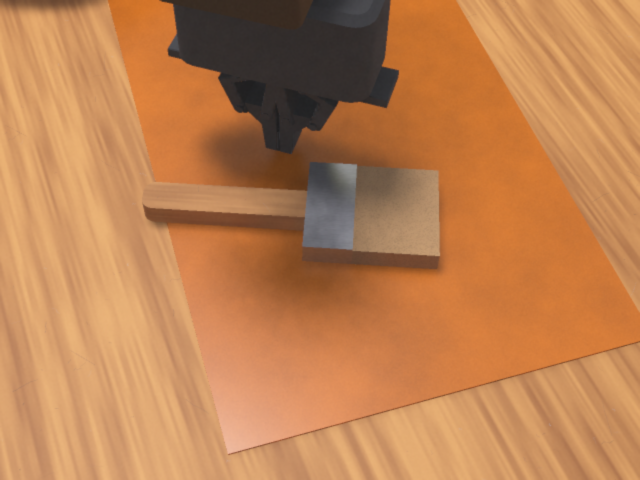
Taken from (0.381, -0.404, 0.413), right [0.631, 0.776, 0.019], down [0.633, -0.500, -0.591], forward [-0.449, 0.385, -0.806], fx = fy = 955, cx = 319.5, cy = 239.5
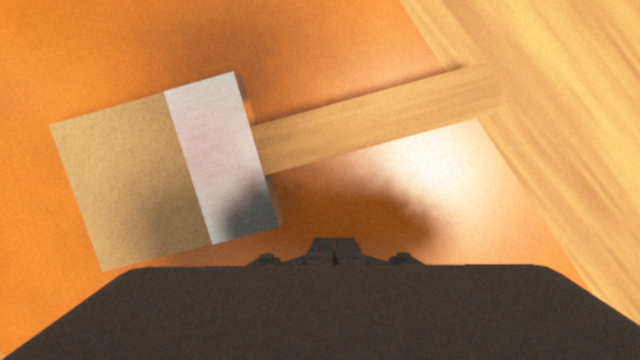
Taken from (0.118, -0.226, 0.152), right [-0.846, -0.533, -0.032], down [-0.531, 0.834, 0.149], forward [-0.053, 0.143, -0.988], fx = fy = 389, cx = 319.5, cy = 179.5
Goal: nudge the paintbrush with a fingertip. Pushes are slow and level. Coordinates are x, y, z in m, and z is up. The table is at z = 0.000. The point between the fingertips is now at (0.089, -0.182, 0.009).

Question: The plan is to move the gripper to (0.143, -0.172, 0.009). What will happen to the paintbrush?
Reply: It slides, and turns clockwise by about 15° (seen from above).
